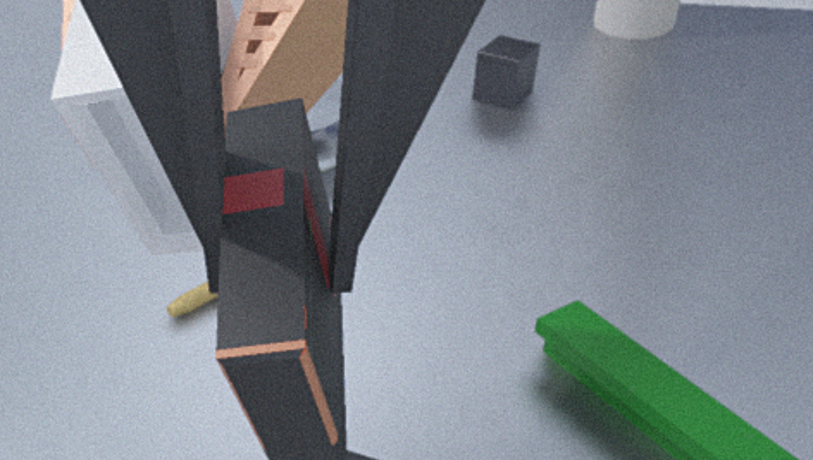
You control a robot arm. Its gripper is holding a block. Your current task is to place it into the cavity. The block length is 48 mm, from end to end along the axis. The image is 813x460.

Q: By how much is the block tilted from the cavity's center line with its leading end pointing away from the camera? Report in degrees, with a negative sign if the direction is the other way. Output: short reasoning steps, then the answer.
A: If it were straight, the block would be seen about 51° from end-on
It's seen about 47° from end-on
Its back end leans 51 - 47 = 4° closer to the camera, so its leading end points farther from the camera
Final answer: +4
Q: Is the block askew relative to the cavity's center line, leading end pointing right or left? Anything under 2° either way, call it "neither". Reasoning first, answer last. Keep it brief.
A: Leading end at (288, 183)
30 mm back along its center line: (288, 325)
If it were straight, that would be at (274, 332)
The difference has a component of 12.2 px right
At about 6.23 px/mm, that's 12.2 / 6.23 = 2.0 mm
Its back end leans asin(2.0 / 30) = 4° that way, so its leading end points left
Final answer: left
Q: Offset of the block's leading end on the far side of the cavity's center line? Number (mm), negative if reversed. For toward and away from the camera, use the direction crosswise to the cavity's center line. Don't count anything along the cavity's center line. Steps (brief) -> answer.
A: Leading end at (288, 183), cavity at (158, 179)
Gap along the axis ≈ 7.8 mm
Pushed straight in, it lands at (292, 148)
Its miss has a component of 50.3 px closer to the camera
Scale that way ≈ 3.55 px/mm
Offset = 50.3 / 3.55 = 14.2 mm
Final answer: -14.2
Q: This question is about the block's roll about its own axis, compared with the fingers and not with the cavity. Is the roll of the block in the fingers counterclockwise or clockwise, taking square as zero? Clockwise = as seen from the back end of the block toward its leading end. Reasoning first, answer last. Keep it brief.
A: Across its leading end, its midline runs from (259, 188) to (318, 178)
Square in the fingers, that would run from (258, 183) to (318, 182)
So it's rolled about 12° counterclockwise
Final answer: counterclockwise
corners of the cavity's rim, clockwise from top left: (83, 112), (153, 101), (222, 236), (162, 242)
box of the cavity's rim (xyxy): [83, 101, 222, 242]
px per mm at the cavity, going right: 5.2
